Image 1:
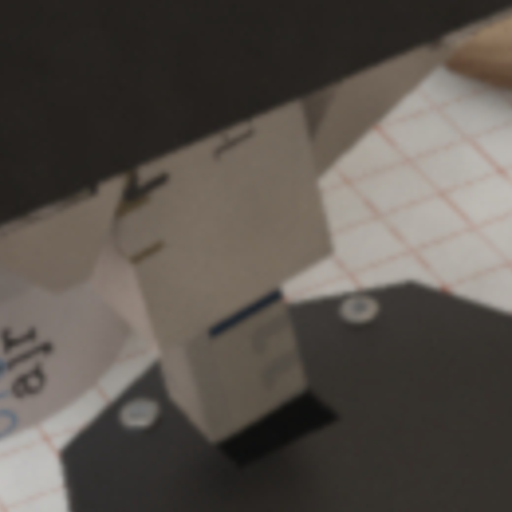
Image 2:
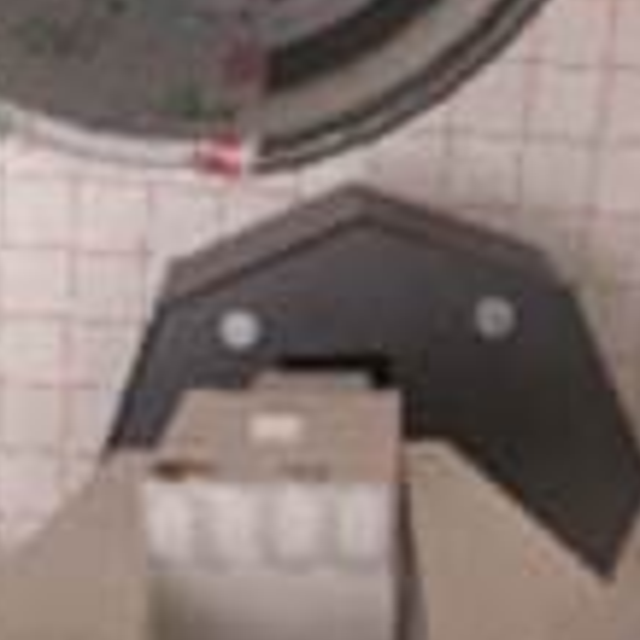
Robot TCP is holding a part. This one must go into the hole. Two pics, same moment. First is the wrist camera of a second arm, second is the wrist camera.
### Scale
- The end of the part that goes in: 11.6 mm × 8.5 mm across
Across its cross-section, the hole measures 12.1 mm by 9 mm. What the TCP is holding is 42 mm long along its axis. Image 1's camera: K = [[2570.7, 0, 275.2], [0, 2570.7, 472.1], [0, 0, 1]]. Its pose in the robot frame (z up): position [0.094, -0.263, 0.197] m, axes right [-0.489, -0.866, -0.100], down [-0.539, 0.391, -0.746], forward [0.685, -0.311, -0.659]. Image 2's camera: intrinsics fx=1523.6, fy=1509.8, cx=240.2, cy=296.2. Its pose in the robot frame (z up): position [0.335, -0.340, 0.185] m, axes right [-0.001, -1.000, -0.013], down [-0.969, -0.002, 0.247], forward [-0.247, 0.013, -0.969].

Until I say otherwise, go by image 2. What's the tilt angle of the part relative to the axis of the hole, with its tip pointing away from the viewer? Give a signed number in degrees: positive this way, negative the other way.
-1.2
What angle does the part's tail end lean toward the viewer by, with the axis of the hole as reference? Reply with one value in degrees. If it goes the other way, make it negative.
-1.2
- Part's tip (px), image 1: (239, 396)
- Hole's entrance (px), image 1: (266, 419)
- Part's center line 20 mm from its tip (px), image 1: (199, 254)
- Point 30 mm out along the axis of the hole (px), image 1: (235, 186)
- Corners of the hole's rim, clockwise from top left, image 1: (196, 421), (292, 375), (338, 417), (240, 465)
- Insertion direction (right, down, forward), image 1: [0.10, 0.75, 0.66]
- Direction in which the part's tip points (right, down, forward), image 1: [0.19, 0.67, 0.72]
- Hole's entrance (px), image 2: (337, 394)
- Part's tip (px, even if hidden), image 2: (313, 408)
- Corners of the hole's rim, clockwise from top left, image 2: (281, 358), (390, 353), (392, 429), (284, 434)
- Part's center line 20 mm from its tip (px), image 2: (295, 481)
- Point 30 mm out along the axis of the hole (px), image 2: (353, 493)
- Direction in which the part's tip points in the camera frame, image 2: [0.13, -0.28, 0.95]
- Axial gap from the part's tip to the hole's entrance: 5 mm
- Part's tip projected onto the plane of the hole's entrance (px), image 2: (312, 395)
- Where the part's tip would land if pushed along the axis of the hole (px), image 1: (244, 430)
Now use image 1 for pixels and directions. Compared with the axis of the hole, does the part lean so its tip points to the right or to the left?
Right
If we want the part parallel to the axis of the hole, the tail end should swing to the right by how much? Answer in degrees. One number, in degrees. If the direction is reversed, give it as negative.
5.5
